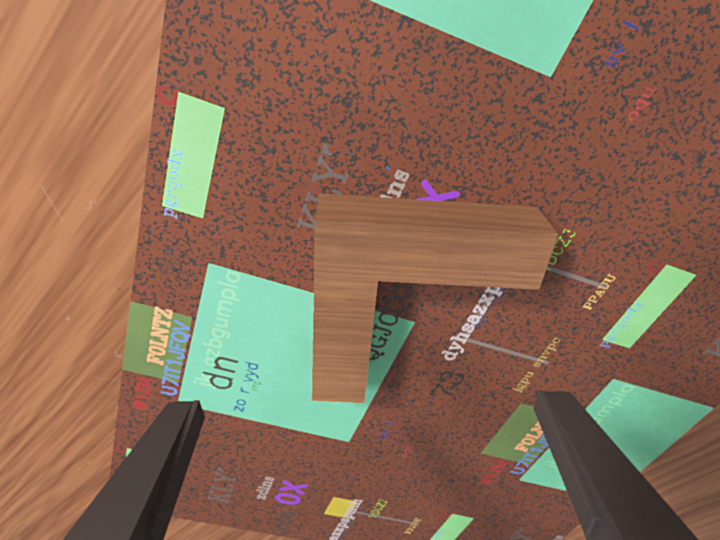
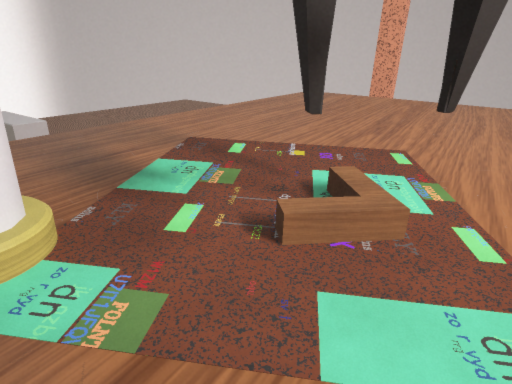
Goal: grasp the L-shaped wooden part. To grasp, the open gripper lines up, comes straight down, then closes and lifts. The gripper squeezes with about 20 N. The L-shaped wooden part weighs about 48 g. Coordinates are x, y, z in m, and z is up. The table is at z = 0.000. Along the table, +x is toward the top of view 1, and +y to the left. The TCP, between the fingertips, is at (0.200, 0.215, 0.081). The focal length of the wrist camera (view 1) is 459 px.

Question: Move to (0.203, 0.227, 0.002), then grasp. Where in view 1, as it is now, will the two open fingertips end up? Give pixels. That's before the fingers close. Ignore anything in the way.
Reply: (225, 246) and (442, 240)

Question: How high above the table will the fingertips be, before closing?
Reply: 0.002 m

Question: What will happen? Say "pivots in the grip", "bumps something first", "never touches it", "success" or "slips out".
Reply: bumps something first
